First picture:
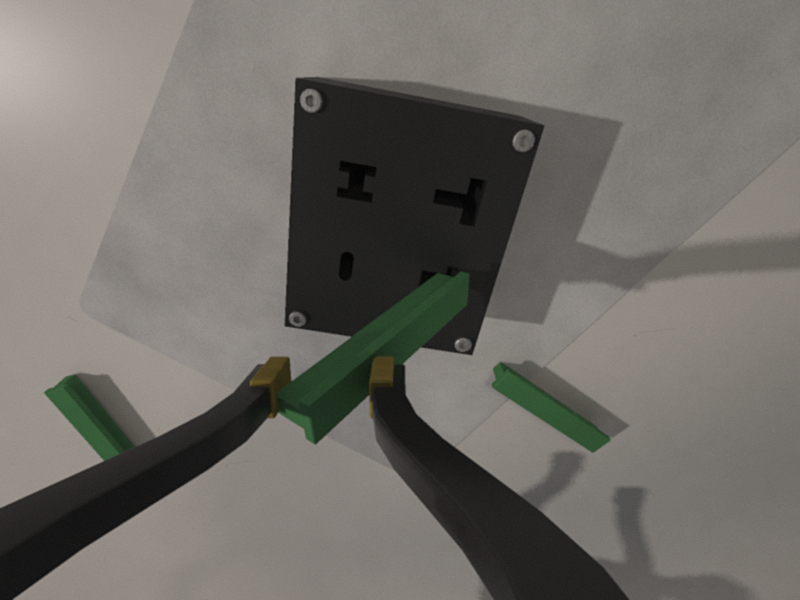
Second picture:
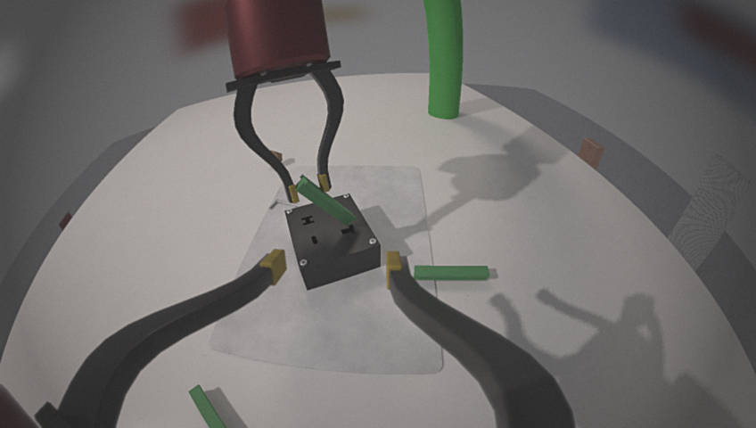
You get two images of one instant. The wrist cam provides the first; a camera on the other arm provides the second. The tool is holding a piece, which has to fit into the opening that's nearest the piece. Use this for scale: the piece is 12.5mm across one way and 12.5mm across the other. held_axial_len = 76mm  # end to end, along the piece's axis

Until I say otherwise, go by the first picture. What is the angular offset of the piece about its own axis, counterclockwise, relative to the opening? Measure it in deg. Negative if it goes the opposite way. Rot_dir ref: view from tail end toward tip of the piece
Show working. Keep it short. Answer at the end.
Across its tip, its midline runs from (438, 279) to (468, 289)
Matched to the opening, that would run from (438, 277) to (468, 291)
So it's rolled about 10° counterclockwise
Answer: 10
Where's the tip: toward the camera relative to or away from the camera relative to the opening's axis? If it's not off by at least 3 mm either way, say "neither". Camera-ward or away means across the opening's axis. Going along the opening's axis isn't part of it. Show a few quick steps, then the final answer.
The first picture: tip at (453, 284), opening at (437, 281)
The second picture: tip at (350, 220), opening at (348, 230)
Let g be the gap along the axis, d the offset away from the first picture's camera, and s the offset to the right in the first picture
s ≈ 5.4 mm
In the first picture it looks 1.7 mm out along the axis: 0.44 g + 0.9 d - 0.03 s = 1.7
In the second picture it looks 9.4 mm out along the axis: 0.73 g - 0.56 d + 0.39 s = 9.4
Solving: g = 8.4 mm, d = -2.0 mm
Answer: neither
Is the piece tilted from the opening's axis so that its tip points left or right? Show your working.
Tip at (453, 284)
50 mm back along its center line: (363, 357)
If it were straight, that would be at (470, 372)
The difference has a component of 105.1 px left
At about 3.75 px/mm, that's 105.1 / 3.75 = 28.0 mm
Its tail end leans asin(28.0 / 50) = 34° that way, so its tip points right
Answer: Right
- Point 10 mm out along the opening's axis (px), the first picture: (439, 293)
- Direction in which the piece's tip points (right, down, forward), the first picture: [0.58, -0.43, 0.69]
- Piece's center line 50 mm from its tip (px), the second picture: (319, 197)
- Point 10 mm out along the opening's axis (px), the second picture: (347, 222)
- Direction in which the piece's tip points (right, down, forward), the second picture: [0.46, 0.41, 0.79]
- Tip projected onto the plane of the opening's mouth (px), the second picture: (350, 226)
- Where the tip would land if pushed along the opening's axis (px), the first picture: (451, 274)
